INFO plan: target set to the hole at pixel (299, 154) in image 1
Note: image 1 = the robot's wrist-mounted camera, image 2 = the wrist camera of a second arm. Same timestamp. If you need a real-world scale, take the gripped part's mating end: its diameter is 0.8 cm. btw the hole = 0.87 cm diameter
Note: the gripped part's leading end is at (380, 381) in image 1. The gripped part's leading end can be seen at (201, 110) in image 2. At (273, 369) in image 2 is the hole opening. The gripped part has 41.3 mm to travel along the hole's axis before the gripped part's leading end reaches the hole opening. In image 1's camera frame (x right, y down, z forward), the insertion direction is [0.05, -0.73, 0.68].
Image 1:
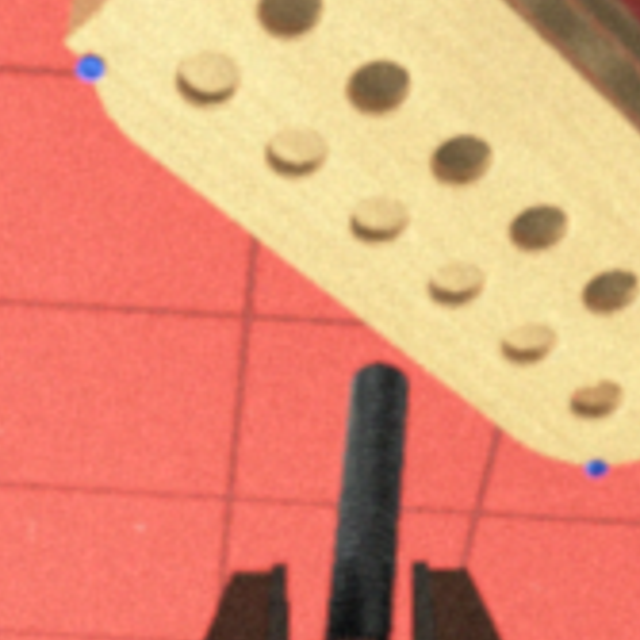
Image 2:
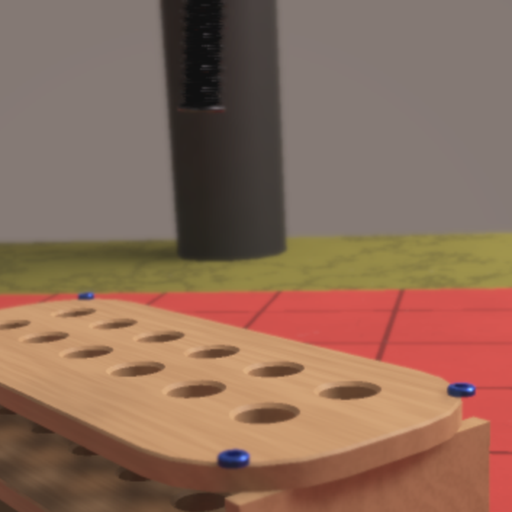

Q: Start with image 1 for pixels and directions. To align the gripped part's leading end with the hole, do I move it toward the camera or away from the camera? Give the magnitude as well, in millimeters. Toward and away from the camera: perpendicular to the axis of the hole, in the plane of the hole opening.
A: toward, 5.1 mm
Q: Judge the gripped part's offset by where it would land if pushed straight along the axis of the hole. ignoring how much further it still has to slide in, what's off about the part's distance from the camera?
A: it's too far
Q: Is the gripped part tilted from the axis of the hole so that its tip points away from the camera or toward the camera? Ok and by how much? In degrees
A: away, 2°
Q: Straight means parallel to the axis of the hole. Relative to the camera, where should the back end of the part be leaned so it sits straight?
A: Away from the camera
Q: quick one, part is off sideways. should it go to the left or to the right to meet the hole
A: to the left
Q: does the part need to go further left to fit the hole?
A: yes
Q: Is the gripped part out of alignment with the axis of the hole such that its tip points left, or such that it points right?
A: right
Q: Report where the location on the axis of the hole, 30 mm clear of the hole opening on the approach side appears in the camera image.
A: (300, 295)
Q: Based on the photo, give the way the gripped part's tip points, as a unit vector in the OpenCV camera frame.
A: [0.14, -0.70, 0.70]
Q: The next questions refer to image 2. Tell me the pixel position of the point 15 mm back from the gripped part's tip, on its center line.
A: (204, 11)
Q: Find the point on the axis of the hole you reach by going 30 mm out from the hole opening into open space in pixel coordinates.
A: (265, 182)
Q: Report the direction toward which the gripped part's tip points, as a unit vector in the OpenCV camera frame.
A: [-0.03, 0.96, 0.28]
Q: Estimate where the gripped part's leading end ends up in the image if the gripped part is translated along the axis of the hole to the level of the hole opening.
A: (216, 362)
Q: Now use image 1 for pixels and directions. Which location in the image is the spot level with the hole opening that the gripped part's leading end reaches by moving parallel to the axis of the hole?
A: (369, 179)
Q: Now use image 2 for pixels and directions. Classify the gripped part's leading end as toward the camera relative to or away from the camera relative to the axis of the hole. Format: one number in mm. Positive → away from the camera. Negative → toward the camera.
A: 6.0
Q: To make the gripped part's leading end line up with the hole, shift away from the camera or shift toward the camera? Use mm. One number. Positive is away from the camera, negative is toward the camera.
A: -6.0
